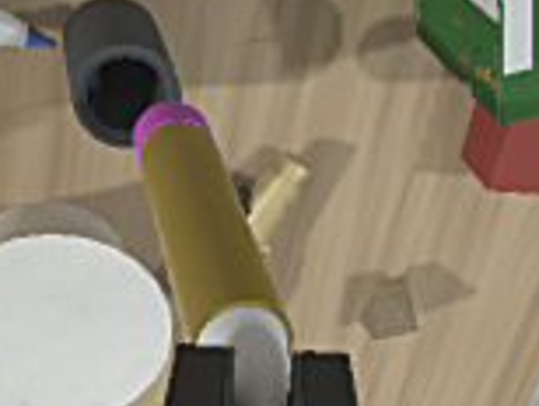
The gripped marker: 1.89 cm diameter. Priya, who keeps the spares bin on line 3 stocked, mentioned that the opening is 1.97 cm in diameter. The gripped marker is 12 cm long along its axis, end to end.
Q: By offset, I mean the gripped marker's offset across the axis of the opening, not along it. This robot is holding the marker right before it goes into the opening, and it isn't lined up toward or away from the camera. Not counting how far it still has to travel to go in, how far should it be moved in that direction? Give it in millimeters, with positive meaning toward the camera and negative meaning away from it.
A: +7.3 mm
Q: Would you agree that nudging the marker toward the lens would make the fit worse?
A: No
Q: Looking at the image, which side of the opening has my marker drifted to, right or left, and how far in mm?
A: Right, 7.8 mm
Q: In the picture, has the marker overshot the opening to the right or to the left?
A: It has overshot to the right.
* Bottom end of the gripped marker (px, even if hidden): (172, 136)
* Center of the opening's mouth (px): (127, 98)
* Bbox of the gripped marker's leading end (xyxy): [137, 103, 206, 167]
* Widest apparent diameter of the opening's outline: 80 px
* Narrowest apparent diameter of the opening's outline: 75 px
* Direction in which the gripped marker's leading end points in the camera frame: [-0.26, -0.60, 0.75]
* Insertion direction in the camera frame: [-0.26, -0.60, 0.75]
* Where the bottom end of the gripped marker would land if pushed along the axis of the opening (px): (165, 116)
